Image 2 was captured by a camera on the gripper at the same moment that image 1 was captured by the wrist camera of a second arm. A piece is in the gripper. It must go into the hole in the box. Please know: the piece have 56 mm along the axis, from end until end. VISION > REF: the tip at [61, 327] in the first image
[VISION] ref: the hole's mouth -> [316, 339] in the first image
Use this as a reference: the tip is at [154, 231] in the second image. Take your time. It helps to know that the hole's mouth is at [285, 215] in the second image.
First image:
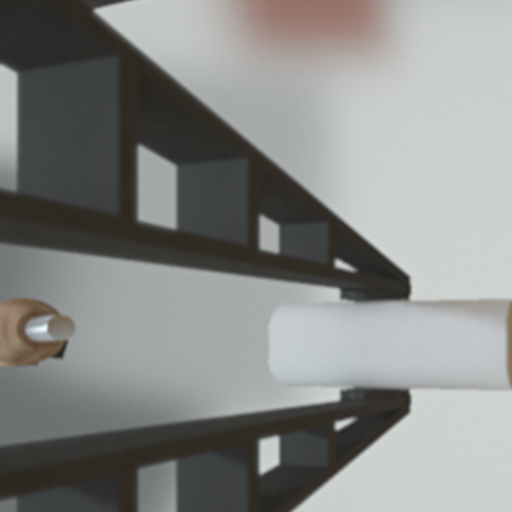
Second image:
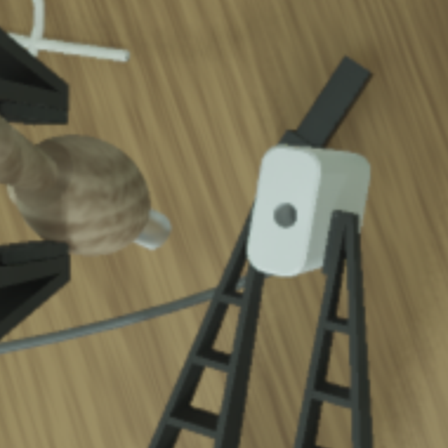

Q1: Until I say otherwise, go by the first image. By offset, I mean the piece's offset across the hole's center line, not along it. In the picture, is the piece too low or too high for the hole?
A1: It's too high in the picture.

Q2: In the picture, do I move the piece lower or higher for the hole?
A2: Move it lower in the picture.

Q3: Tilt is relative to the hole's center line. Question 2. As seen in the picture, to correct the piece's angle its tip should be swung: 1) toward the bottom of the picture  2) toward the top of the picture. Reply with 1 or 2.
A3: 1

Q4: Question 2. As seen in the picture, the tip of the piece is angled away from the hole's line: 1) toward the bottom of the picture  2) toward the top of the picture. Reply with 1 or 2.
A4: 2

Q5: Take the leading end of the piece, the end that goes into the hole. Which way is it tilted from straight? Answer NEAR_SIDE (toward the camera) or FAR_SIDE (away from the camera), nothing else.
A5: NEAR_SIDE
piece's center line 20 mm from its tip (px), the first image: [25, 331]
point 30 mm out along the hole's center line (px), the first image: [192, 340]
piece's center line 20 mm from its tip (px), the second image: [90, 198]
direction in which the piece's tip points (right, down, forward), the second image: [0.35, 0.27, 0.90]
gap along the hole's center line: 67.3 mm
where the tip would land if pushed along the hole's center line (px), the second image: [297, 215]
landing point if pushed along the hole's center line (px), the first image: [317, 324]
